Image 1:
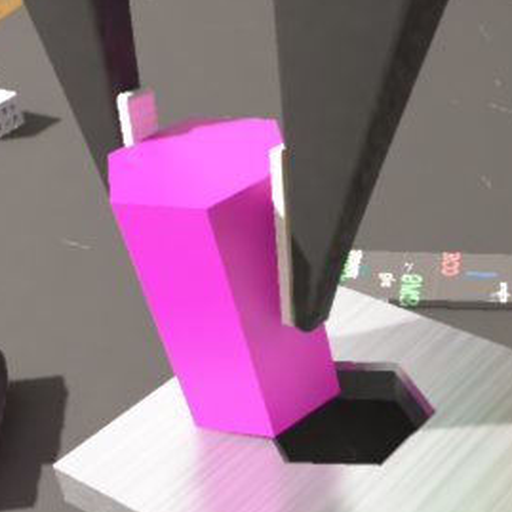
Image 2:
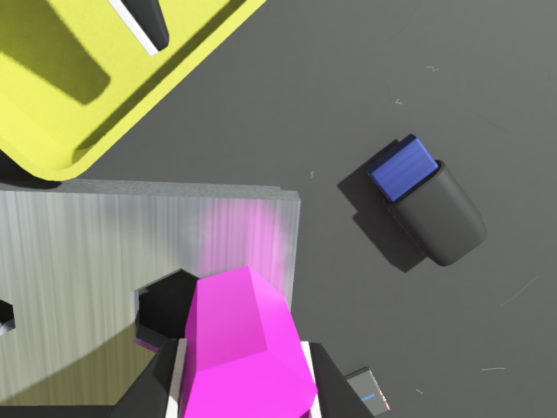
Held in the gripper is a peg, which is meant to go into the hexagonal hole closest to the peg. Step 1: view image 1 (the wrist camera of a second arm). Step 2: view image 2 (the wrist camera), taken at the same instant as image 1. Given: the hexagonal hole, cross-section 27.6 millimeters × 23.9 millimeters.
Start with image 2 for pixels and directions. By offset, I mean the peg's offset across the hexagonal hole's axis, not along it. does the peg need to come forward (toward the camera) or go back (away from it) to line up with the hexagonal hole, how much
back, 3.4 mm
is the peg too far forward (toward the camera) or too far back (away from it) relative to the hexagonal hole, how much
too far forward, 3.4 mm
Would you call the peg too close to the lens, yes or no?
Yes
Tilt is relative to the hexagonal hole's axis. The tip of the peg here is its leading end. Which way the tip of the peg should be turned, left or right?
It should be turned to the right.
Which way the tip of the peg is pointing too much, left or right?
It points too much to the left.
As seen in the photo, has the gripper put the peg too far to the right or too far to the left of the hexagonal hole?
It has put it too far to the right.
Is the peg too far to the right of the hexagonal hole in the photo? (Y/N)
Y
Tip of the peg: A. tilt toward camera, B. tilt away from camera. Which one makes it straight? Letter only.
A
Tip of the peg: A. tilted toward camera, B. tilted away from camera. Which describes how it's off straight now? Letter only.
B
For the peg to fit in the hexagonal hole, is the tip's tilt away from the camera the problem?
Yes
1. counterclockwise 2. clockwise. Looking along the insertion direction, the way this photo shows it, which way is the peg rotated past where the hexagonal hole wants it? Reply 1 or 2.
2
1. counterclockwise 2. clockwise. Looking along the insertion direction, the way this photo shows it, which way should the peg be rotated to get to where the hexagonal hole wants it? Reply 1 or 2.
1
